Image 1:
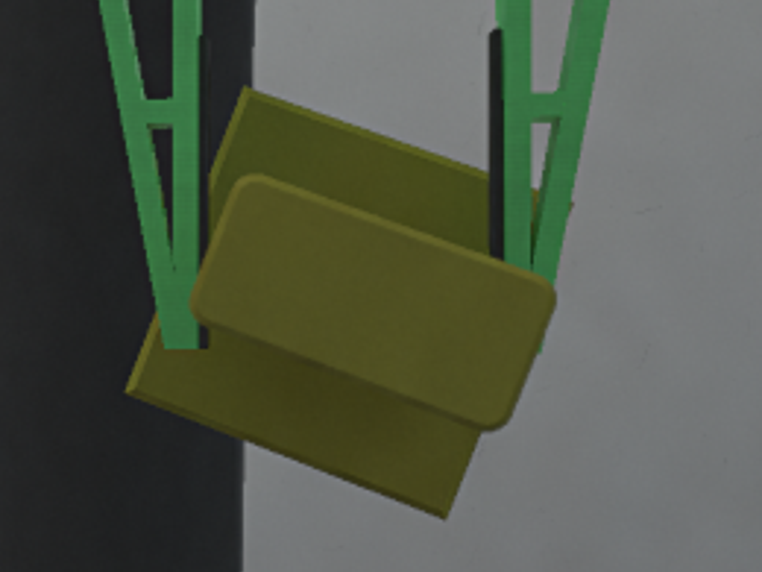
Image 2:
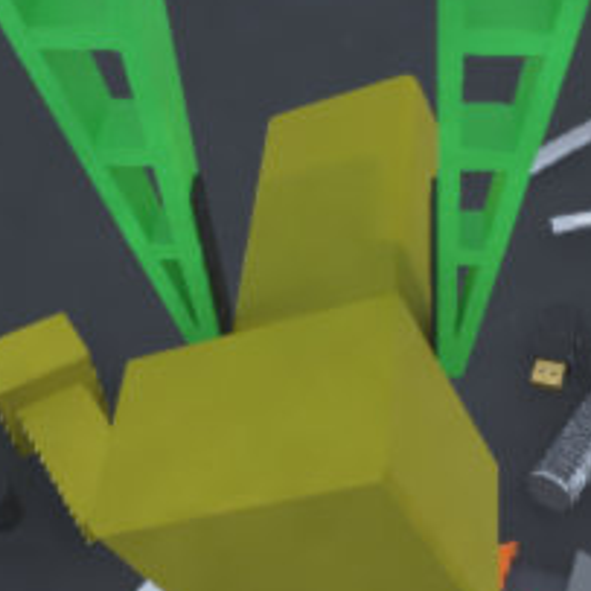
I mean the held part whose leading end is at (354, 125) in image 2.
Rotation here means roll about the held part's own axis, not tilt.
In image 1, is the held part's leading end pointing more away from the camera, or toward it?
toward
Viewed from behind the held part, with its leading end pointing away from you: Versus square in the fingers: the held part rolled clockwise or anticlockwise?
anticlockwise
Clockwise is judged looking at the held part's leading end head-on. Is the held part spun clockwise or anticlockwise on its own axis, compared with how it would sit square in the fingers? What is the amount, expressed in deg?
clockwise, 21°
